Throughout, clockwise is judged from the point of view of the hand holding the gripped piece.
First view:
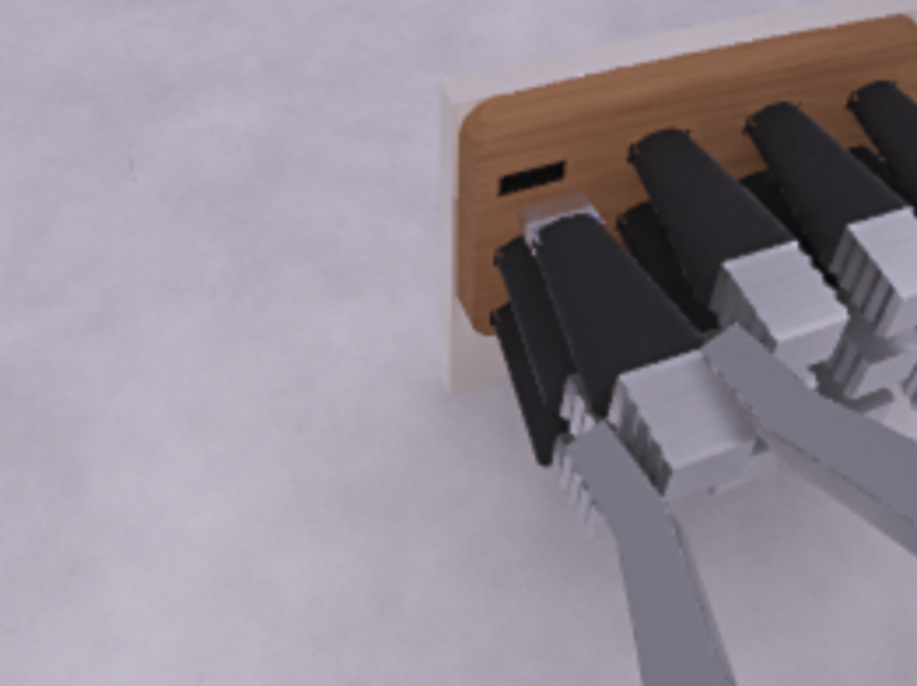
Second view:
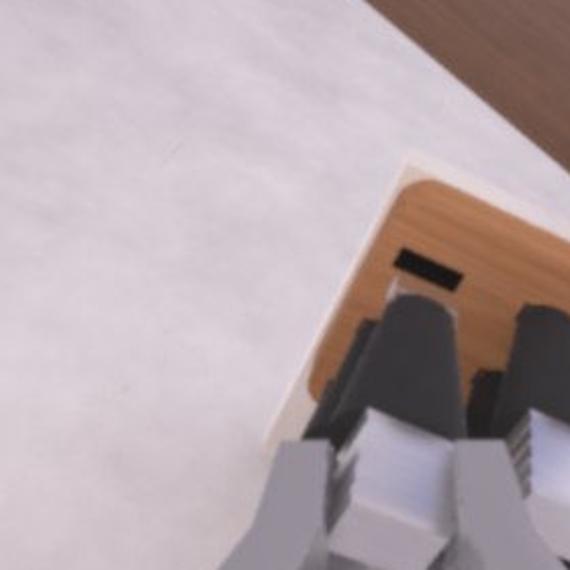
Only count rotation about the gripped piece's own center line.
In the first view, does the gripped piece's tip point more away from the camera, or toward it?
Away

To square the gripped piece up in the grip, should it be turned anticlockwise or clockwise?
Anticlockwise

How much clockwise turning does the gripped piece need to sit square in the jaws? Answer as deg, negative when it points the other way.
-24
